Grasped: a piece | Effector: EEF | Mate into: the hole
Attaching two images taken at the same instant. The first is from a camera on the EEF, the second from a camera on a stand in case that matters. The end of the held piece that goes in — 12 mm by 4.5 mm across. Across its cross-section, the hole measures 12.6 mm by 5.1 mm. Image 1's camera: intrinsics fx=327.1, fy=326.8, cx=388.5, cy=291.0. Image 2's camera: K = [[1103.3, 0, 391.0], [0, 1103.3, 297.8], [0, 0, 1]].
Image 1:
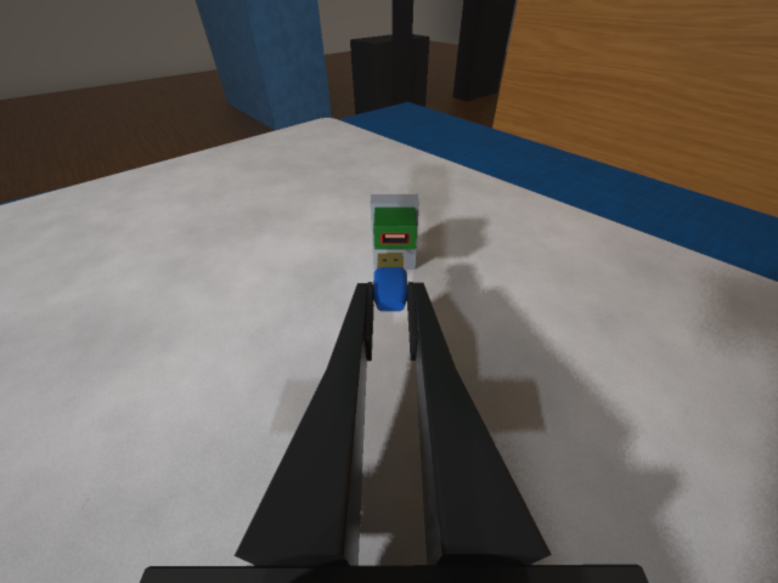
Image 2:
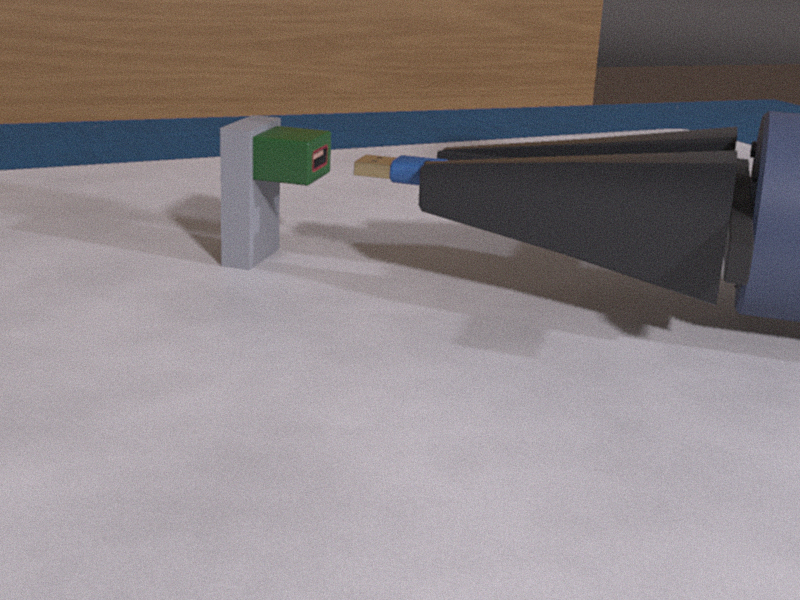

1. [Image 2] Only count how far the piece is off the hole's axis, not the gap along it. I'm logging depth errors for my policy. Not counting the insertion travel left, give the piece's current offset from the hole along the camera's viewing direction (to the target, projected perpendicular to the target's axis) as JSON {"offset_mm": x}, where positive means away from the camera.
{"offset_mm": -2}
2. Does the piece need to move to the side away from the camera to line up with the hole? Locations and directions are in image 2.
Yes
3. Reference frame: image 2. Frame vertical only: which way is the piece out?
Toward the bottom
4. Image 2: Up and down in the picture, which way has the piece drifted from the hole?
Down
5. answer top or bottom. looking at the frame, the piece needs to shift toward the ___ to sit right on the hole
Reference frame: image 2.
top
